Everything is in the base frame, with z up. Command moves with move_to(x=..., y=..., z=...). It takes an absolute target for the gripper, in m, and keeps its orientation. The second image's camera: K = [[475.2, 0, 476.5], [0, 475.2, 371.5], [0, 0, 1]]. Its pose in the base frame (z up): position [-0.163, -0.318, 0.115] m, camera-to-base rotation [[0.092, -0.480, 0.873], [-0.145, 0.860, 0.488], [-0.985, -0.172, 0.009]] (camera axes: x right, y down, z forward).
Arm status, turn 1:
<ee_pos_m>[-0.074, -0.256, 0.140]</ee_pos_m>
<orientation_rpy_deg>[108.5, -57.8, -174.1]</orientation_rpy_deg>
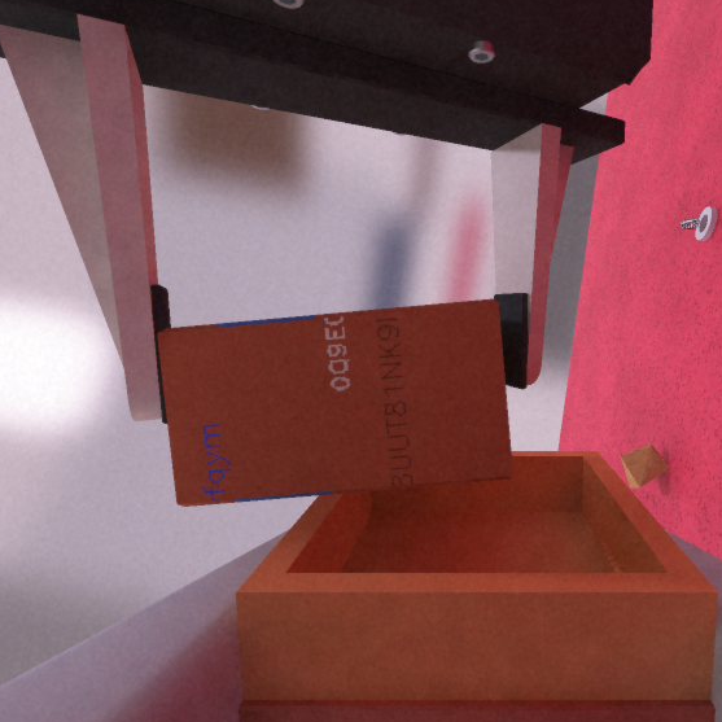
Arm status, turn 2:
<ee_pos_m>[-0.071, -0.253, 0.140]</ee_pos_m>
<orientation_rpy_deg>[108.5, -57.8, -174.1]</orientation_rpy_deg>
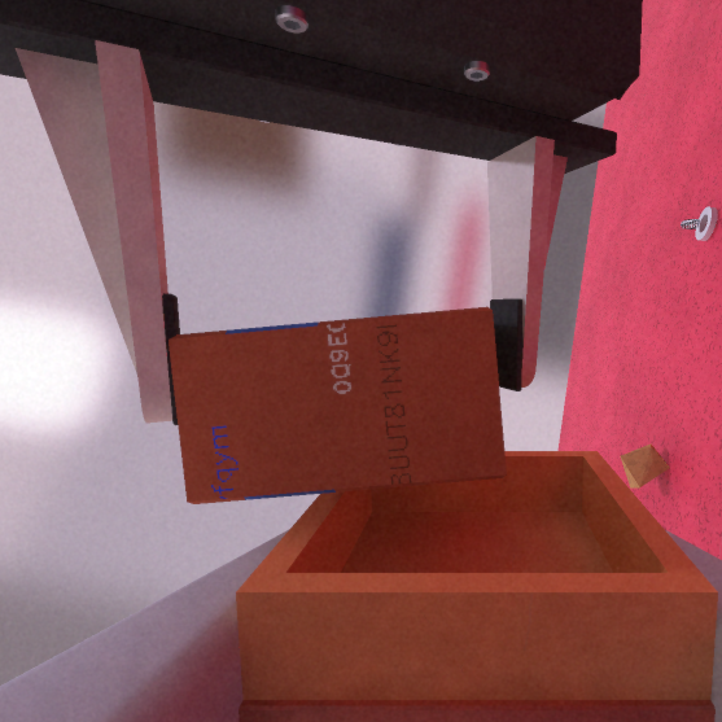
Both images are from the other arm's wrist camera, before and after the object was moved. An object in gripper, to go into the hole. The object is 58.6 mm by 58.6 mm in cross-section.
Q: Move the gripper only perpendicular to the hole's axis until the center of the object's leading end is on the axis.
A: move_to(x=-0.076, y=-0.259, z=0.117)

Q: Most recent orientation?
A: [108.5, -57.8, -174.1]
